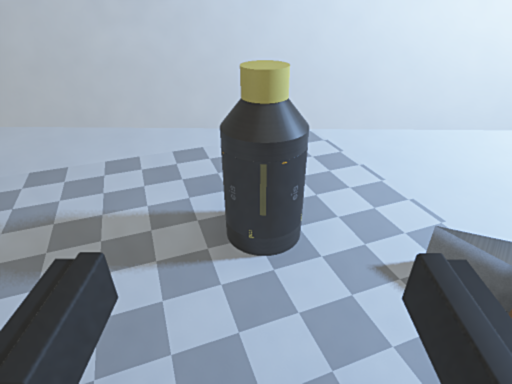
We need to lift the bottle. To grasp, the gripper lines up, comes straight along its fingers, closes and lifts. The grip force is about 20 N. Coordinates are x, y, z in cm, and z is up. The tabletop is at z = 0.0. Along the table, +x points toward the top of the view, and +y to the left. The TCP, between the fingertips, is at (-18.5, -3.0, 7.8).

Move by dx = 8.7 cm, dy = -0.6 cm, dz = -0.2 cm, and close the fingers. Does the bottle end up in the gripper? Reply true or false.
false

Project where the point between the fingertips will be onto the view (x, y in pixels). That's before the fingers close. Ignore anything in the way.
(269, 156)

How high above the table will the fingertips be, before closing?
7.6 cm

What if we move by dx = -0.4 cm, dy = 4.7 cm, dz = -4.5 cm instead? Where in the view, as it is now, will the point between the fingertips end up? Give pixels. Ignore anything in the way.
(128, 373)
